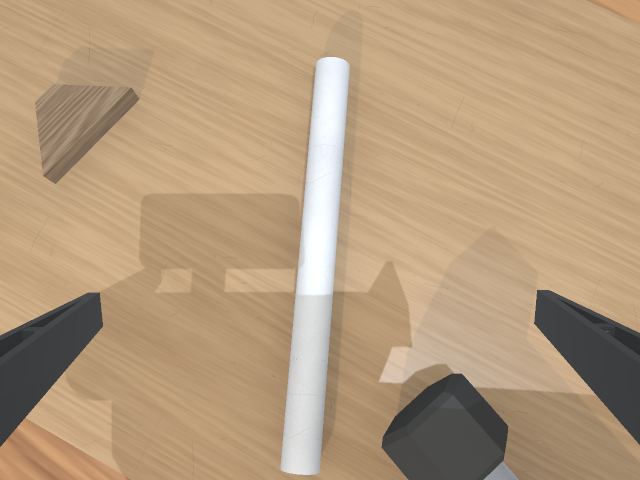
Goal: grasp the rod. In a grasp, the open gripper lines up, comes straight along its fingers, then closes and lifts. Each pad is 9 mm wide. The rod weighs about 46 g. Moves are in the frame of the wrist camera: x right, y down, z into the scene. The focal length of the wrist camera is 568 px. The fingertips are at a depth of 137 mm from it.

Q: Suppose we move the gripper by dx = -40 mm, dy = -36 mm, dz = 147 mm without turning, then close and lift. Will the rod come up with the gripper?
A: Yes.

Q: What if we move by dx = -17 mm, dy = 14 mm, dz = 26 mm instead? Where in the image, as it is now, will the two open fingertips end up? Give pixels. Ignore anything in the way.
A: (77, 346) and (443, 343)

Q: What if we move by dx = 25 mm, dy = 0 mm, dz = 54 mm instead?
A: (238, 289) and (549, 287)

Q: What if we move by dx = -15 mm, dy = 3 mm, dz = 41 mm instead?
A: (102, 301) and (436, 299)
